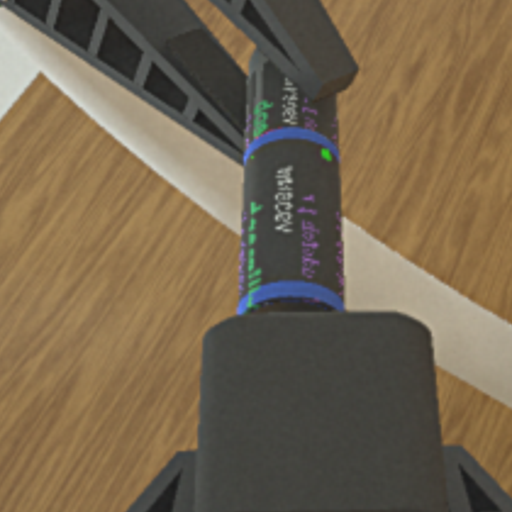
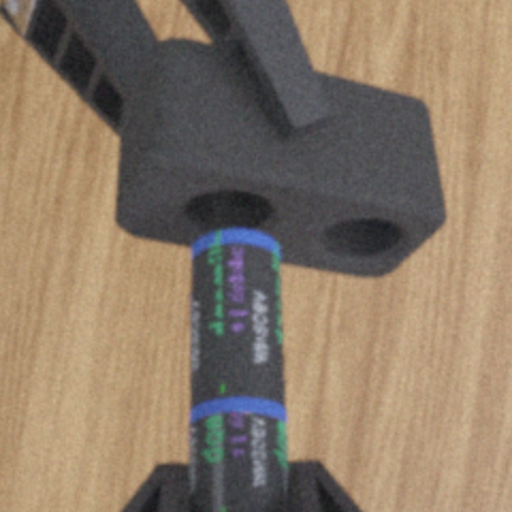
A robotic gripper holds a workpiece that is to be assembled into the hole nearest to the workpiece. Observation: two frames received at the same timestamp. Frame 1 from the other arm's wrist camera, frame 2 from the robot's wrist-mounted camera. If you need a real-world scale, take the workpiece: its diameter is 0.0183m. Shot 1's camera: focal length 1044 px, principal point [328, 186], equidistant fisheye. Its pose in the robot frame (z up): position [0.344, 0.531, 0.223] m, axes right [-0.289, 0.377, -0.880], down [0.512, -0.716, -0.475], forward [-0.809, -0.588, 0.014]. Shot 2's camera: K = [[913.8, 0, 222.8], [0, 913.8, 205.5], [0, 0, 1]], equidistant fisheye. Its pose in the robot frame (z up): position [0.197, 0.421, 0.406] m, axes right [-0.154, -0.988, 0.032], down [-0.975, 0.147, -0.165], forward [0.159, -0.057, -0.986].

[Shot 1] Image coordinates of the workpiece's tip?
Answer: [291, 328]
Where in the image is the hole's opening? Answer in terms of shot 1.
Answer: [321, 383]
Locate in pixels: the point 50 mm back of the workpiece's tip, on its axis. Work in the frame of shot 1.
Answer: [292, 116]
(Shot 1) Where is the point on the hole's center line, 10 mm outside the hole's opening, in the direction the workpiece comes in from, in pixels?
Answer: [320, 332]
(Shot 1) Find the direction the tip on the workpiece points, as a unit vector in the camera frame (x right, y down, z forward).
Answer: [0.02, 0.75, -0.66]
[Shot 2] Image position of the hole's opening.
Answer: [227, 218]
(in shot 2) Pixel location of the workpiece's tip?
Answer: [235, 250]
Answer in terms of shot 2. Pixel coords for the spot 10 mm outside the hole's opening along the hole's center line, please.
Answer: [228, 259]
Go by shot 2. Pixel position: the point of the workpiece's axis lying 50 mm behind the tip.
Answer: [239, 489]
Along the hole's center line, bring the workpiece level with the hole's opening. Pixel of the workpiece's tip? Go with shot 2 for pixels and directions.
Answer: [234, 207]
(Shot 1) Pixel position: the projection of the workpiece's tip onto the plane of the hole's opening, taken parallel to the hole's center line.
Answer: [291, 382]
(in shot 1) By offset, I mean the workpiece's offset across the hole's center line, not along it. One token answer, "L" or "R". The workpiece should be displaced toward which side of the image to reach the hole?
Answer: R
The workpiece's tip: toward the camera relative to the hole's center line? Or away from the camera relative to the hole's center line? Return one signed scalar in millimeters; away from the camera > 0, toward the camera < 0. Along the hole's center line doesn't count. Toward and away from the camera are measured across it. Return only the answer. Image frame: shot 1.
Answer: 0
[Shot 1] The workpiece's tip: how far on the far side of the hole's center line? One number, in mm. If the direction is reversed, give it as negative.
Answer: 0
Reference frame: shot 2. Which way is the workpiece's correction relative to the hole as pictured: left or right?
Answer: Left
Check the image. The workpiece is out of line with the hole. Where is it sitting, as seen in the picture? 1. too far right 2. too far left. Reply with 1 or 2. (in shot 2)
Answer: 1
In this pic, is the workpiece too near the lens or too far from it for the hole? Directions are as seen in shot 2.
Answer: Too near
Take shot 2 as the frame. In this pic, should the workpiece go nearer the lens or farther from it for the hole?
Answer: Farther
